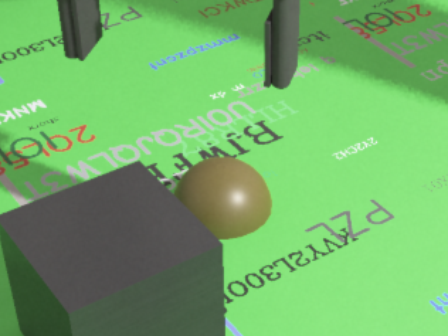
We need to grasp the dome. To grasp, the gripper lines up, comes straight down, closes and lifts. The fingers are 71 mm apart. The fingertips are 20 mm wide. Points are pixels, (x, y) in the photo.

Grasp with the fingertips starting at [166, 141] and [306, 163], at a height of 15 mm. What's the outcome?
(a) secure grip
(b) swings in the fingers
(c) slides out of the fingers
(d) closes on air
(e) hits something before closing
c
